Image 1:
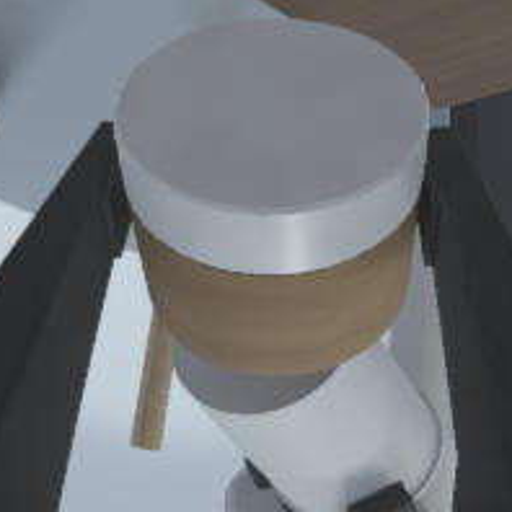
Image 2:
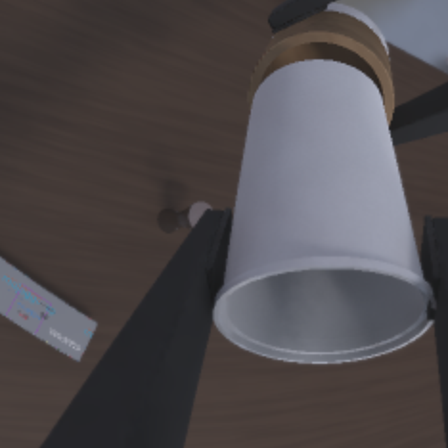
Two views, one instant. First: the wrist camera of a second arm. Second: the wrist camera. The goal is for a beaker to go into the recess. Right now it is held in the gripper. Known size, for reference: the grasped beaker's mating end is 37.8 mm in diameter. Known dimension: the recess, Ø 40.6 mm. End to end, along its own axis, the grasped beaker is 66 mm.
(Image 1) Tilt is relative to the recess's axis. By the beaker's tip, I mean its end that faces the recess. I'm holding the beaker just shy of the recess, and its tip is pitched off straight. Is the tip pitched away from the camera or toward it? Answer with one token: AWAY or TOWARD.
TOWARD
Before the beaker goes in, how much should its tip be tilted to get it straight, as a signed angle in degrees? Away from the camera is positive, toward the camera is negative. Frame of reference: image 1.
+2°
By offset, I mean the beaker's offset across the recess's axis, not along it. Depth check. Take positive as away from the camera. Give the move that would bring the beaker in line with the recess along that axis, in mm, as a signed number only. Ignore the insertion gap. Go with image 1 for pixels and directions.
+2
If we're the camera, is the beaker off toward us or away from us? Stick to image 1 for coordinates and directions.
toward us
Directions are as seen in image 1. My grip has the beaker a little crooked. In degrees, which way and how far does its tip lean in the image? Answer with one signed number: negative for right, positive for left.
18°
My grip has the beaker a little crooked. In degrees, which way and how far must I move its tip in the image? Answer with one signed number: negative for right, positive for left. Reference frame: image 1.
-18°
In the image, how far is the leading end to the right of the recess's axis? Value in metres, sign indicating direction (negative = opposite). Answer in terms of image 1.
-0.004
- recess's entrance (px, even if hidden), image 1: [277, 270]
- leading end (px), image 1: [260, 330]
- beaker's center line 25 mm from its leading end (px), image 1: [301, 384]
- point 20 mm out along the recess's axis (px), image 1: [280, 330]
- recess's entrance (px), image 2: [320, 102]
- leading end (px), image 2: [317, 112]
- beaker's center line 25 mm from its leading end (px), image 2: [319, 177]
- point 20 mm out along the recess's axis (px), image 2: [315, 130]
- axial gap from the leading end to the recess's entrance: 0.017 m
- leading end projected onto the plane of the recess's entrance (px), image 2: [321, 90]
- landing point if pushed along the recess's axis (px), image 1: [256, 279]
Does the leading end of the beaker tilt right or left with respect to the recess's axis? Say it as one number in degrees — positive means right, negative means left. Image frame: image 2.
-8
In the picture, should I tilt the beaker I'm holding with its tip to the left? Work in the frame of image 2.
No
